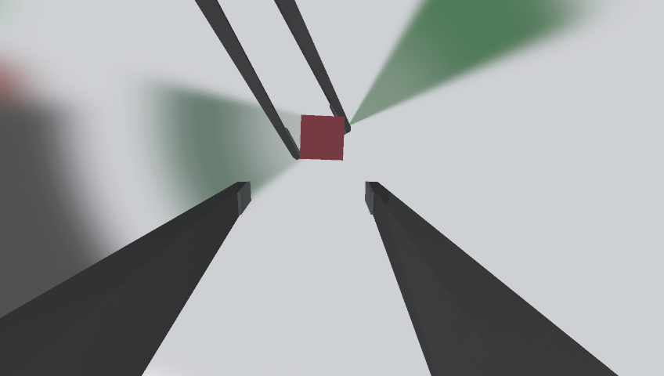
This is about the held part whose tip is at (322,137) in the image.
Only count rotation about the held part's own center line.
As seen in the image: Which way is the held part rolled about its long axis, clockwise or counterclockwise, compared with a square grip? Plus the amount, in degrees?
clockwise, 30°
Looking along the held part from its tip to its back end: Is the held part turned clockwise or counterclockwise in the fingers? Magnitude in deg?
clockwise, 30°
